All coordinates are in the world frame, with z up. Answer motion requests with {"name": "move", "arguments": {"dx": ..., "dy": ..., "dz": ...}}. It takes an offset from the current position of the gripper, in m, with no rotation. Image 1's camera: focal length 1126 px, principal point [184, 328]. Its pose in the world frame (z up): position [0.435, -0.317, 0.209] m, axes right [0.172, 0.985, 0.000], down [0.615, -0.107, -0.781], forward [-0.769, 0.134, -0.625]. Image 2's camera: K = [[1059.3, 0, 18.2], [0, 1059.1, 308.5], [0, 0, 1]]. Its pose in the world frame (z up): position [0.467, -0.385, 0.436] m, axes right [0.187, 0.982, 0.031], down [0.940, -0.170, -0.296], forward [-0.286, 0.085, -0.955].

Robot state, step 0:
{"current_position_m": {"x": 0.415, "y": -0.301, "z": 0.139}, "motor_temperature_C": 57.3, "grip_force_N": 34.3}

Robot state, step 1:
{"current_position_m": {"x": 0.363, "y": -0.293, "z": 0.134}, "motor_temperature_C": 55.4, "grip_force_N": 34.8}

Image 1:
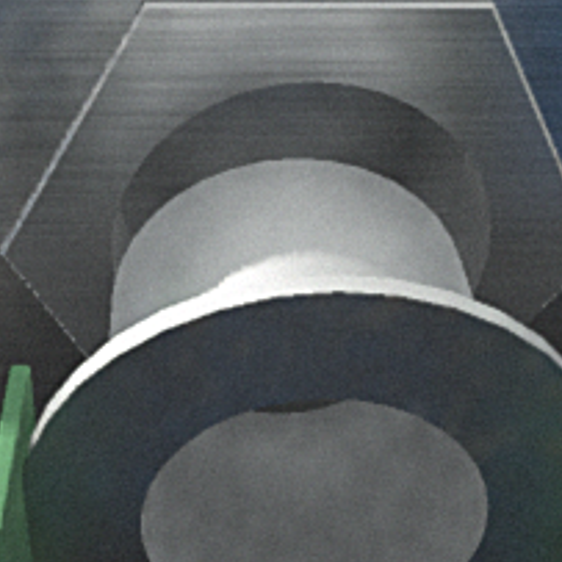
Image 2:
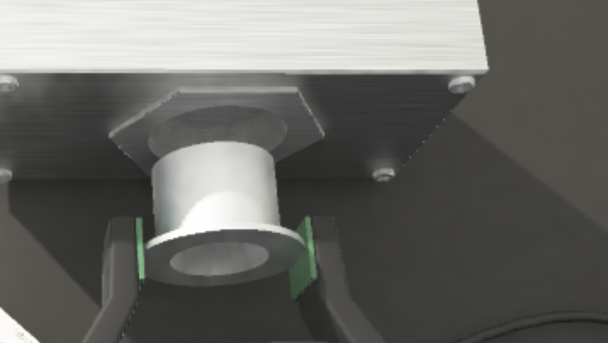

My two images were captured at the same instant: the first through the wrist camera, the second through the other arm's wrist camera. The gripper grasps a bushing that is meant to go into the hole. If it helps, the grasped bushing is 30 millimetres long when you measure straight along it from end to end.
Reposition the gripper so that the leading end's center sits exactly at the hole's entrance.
{"name": "move", "arguments": {"dx": -0.010, "dy": 0.004, "dz": 0.000}}
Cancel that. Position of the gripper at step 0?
{"x": 0.415, "y": -0.301, "z": 0.139}
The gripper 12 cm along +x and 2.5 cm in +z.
{"name": "move", "arguments": {"dx": 0.120, "dy": 0.000, "dz": 0.025}}
